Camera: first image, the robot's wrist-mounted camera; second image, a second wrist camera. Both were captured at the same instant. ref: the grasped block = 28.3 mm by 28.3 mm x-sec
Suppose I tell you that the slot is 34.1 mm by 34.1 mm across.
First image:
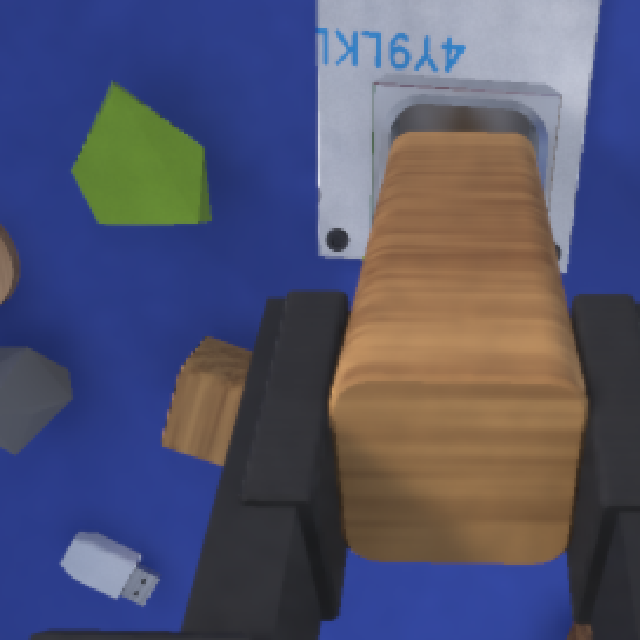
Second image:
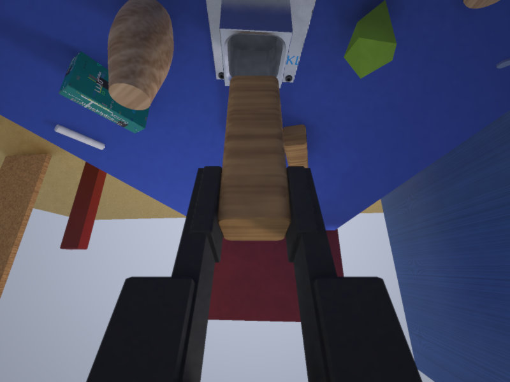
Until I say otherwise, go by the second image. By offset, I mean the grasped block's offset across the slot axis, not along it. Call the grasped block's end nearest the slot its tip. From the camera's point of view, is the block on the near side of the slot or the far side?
The far side.
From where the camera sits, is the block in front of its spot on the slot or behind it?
behind
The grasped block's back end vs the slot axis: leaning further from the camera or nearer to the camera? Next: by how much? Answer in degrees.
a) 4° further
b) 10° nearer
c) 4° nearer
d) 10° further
b
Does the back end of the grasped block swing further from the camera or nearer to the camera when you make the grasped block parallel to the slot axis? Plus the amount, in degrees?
10° further
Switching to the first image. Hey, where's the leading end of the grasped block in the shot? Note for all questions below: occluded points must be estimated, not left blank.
(461, 202)
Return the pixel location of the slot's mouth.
(461, 186)
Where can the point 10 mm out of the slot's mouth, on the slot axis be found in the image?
(461, 194)
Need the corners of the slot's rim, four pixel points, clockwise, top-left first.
(389, 101), (543, 112), (527, 263), (385, 254)
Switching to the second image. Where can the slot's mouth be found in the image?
(254, 62)
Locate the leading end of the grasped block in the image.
(254, 96)
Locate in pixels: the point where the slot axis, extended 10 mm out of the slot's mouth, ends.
(254, 74)
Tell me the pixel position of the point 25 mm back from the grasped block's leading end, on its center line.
(254, 125)
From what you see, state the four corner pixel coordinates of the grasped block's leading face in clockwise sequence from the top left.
(230, 75), (278, 75), (274, 113), (234, 113)
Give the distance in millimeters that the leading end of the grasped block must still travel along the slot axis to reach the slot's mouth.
26.3 mm
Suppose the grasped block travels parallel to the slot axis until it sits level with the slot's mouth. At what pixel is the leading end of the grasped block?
(254, 64)
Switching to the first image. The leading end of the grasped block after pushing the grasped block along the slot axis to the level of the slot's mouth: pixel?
(461, 180)
